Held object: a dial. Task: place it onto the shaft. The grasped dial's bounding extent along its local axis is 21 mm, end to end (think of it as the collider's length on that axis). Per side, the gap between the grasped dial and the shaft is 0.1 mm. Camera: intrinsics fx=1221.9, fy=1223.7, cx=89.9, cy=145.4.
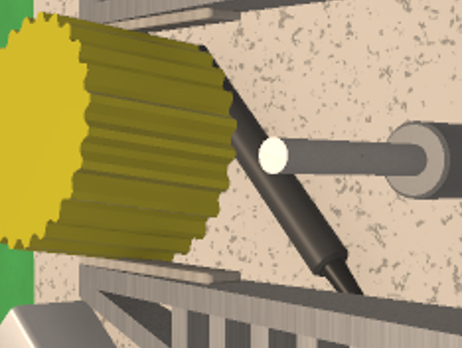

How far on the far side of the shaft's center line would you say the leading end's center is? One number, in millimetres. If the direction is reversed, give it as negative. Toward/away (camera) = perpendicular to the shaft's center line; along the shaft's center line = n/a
3.4
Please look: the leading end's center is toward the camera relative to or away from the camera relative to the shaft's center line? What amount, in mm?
3.4 mm away
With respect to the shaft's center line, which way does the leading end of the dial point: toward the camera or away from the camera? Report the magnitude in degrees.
11° toward
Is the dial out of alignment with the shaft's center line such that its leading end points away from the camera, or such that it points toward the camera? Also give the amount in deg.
11° toward
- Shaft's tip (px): [273, 155]
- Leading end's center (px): [166, 152]
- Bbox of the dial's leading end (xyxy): [109, 50, 230, 254]
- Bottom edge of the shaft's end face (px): [272, 173]
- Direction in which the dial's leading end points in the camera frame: [0.84, 0.13, 0.52]
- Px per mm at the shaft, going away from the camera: 5.7
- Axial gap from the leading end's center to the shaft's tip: 17.5 mm
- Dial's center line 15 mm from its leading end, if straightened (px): [79, 149]
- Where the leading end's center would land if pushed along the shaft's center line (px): [254, 154]
